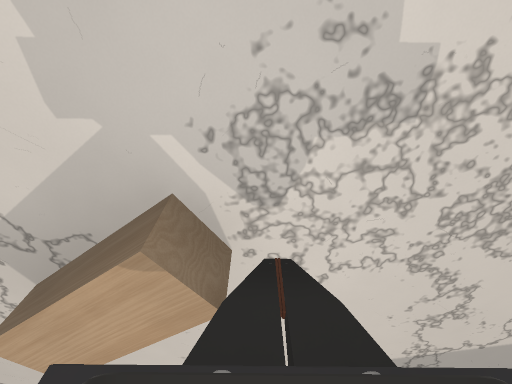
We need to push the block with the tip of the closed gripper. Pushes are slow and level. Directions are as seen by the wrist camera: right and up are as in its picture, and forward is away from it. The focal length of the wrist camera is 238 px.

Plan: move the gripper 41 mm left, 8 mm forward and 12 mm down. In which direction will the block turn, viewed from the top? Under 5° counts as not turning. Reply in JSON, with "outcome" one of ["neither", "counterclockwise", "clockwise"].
{"outcome": "neither"}
